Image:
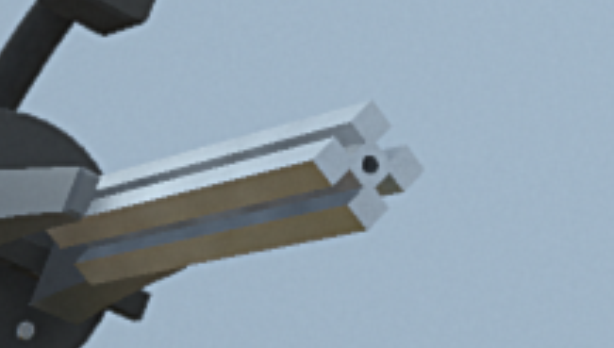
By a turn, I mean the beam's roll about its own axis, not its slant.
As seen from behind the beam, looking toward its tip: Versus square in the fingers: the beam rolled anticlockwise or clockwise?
anticlockwise
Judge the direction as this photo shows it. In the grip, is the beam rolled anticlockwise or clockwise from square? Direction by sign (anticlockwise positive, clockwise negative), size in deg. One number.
-26
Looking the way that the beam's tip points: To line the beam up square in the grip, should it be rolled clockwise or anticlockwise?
clockwise
